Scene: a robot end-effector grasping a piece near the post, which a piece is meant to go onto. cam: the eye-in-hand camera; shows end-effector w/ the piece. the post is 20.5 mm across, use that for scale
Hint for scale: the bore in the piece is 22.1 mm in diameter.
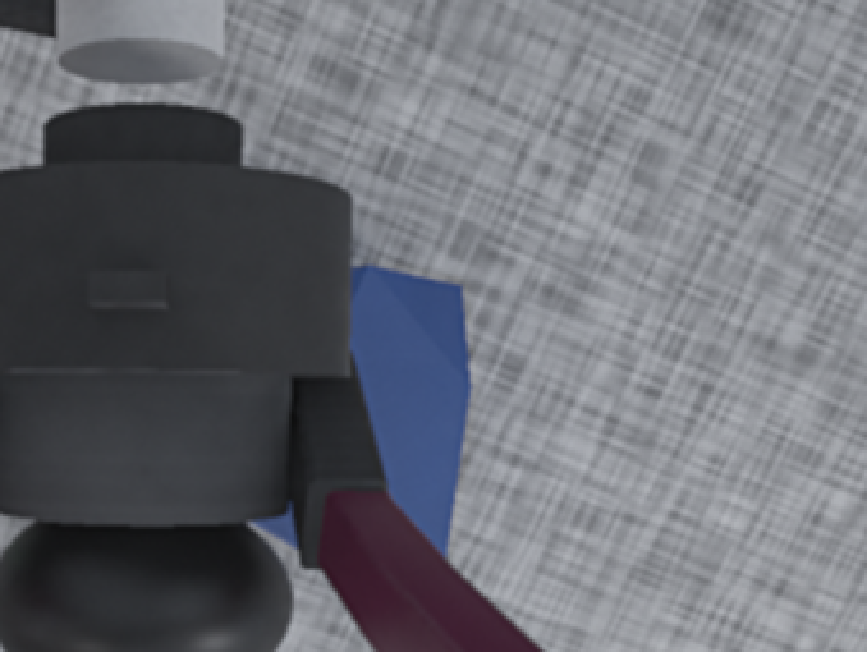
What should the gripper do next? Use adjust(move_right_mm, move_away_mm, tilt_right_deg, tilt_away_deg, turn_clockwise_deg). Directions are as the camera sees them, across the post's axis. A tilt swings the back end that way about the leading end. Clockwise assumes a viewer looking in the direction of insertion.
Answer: adjust(-0.4, 0.0, 0, 0, 0)
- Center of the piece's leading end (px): (143, 126)
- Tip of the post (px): (140, 63)
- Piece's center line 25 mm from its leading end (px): (141, 329)
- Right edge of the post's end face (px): (222, 63)
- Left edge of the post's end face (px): (57, 62)
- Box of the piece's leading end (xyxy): [42, 101, 243, 147]
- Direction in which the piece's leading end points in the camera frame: [0.01, -1.00, -0.03]
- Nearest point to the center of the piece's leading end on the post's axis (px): (139, 126)
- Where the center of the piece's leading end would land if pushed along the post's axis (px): (143, 63)
